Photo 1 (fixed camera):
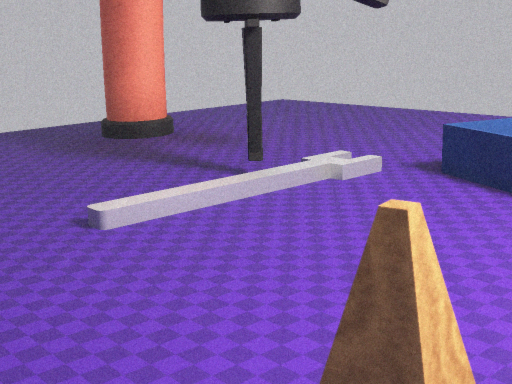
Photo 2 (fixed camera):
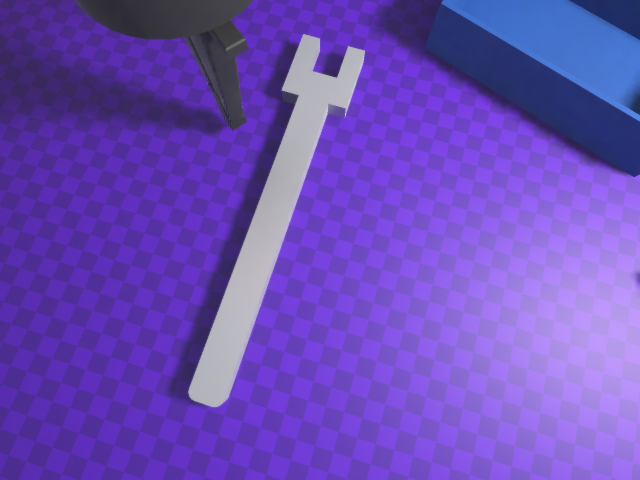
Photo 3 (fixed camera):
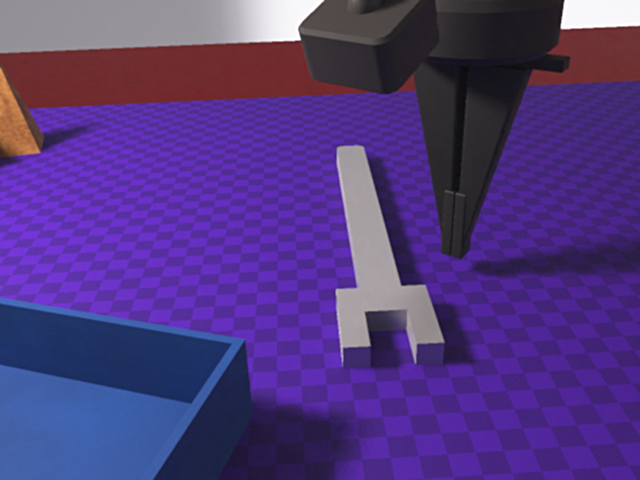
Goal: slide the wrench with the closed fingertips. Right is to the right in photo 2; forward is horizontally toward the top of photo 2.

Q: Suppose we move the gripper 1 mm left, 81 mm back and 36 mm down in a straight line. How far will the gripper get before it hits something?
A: About 33 mm
